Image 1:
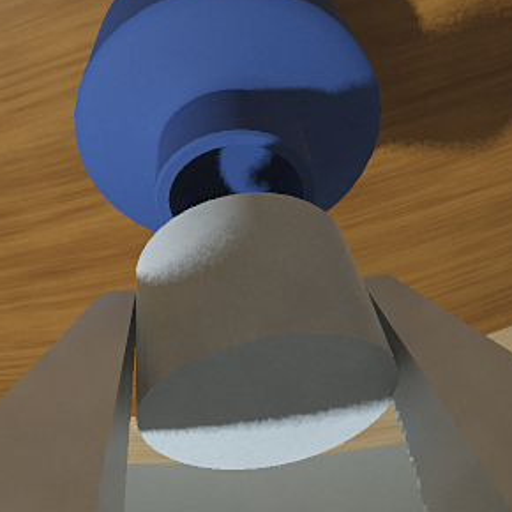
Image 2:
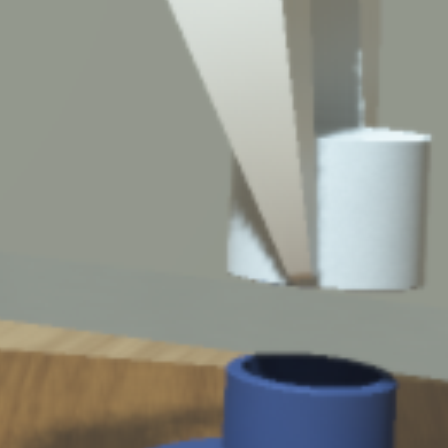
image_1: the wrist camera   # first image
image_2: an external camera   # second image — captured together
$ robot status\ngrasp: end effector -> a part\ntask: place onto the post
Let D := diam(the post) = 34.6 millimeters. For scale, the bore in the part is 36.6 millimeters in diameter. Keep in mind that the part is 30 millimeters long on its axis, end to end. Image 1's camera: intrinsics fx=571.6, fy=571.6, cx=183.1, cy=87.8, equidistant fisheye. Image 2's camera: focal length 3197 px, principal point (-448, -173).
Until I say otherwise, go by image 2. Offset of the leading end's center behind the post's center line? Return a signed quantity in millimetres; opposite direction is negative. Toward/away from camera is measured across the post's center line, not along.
-0.3

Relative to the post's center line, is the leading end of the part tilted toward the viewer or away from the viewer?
toward

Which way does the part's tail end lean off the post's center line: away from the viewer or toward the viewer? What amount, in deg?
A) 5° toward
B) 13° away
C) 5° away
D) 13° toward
C

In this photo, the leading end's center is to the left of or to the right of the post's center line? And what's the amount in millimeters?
right, 1.8 mm

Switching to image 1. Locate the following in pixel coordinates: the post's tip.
(236, 200)

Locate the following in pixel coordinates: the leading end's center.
(243, 275)

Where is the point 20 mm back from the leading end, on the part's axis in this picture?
(260, 362)

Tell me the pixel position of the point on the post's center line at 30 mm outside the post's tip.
(247, 312)

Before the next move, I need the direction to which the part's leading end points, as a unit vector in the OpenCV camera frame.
[-0.06, -0.45, 0.89]

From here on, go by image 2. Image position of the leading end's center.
(325, 278)

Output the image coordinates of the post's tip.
(311, 371)

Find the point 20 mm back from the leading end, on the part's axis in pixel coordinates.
(329, 180)

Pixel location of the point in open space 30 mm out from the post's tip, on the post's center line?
(319, 227)

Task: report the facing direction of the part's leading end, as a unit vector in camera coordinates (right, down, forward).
[-0.04, 1.00, -0.01]

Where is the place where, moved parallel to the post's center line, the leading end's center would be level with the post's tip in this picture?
(320, 372)

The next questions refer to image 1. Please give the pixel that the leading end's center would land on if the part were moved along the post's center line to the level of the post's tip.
(236, 207)
